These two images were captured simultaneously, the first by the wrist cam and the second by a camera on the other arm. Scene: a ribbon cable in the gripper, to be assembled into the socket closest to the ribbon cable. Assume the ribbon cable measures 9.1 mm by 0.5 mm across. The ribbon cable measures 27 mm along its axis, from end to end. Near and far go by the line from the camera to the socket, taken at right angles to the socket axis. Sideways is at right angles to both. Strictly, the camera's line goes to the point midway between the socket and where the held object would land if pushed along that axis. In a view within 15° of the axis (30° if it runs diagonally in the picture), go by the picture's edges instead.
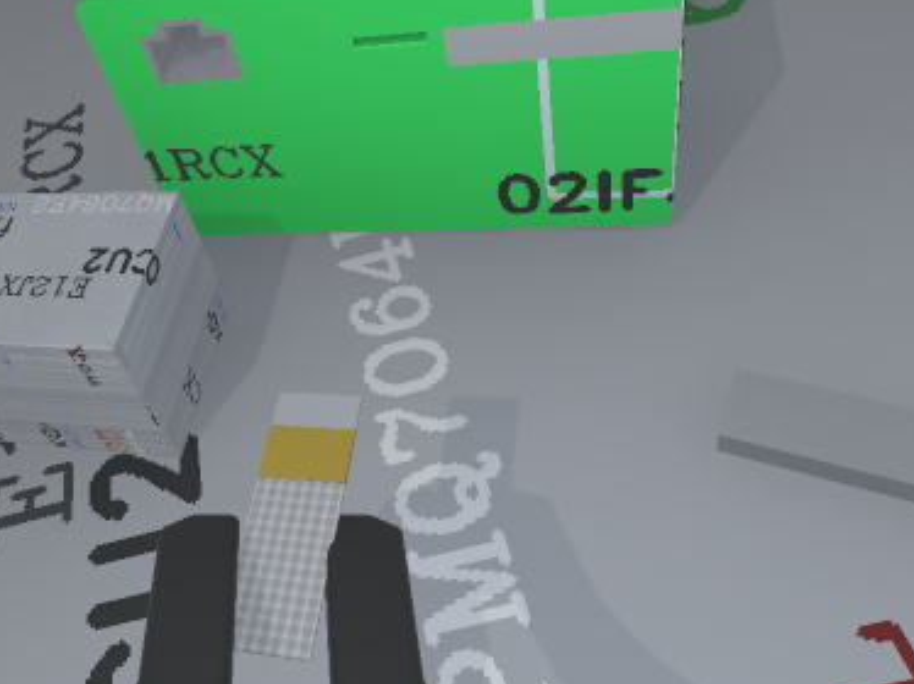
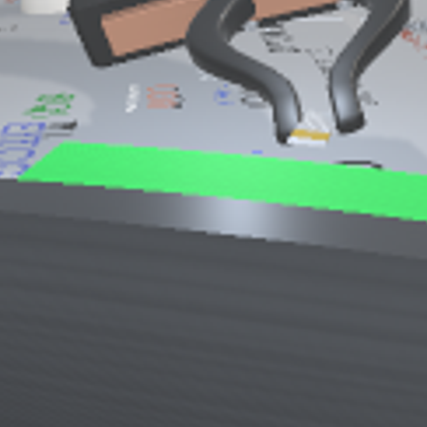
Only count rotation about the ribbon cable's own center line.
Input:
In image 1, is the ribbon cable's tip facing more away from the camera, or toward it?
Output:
away
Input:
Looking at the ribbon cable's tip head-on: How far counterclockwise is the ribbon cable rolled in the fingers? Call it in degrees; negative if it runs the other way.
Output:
-16
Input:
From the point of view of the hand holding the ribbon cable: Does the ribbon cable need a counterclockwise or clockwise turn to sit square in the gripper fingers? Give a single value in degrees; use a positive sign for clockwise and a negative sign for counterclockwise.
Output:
16
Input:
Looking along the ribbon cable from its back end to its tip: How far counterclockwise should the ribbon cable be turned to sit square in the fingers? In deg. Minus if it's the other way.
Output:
-16
